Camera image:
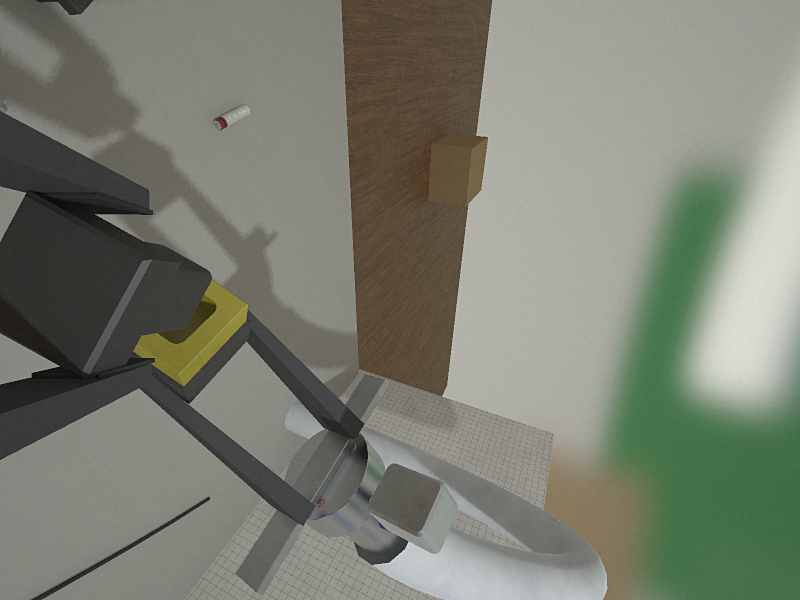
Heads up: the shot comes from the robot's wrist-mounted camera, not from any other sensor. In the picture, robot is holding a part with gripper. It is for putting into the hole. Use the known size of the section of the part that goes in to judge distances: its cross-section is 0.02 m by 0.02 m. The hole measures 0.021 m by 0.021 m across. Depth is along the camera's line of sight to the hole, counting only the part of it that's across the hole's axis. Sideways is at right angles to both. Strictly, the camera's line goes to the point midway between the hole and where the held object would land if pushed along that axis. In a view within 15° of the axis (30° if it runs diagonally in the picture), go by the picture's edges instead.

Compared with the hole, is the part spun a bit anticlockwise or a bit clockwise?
anticlockwise

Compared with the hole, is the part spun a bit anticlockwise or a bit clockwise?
anticlockwise
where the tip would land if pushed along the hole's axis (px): x=179, y=323
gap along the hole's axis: 30.3 mm
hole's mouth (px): x=176, y=309
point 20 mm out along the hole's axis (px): x=169, y=285
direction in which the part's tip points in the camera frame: [0.00, -0.03, 1.00]
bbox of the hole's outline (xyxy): [127, 273, 220, 347]

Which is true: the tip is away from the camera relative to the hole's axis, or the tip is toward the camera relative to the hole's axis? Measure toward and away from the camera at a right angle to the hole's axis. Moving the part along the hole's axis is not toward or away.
toward

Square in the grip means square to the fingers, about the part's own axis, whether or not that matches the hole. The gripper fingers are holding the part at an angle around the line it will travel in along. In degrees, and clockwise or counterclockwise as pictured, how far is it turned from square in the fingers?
29 degrees, clockwise
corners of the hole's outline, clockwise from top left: x=127, y=312, x=174, y=273, x=220, y=306, x=177, y=347

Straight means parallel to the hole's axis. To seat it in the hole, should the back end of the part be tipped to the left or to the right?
right

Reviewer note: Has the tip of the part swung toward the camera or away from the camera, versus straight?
The tip has swung 19° away from the camera.

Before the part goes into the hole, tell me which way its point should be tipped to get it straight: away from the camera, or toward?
Toward
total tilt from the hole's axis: 35 degrees
